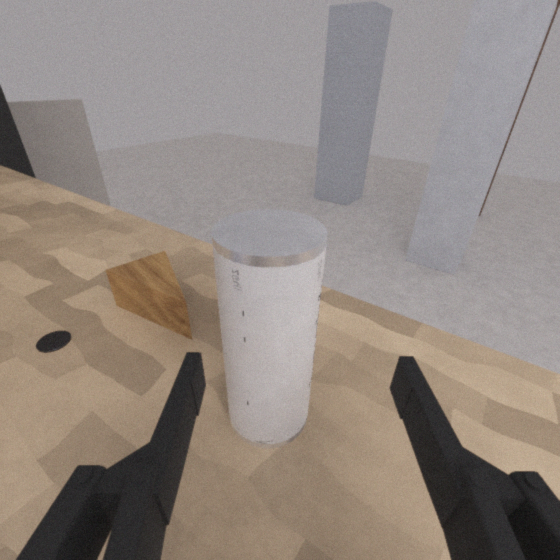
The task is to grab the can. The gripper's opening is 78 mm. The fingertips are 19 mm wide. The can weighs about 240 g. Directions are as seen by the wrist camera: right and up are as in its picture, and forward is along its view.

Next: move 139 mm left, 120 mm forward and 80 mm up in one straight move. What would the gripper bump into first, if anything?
The can
